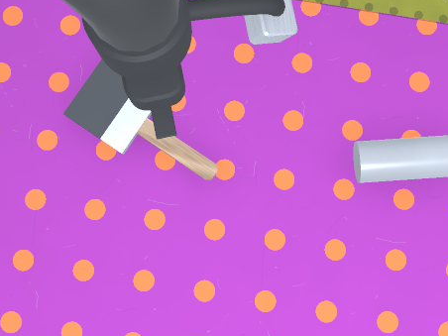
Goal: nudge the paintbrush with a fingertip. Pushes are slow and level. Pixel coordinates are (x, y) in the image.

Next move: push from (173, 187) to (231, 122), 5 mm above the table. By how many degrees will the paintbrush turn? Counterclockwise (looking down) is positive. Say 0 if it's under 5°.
34
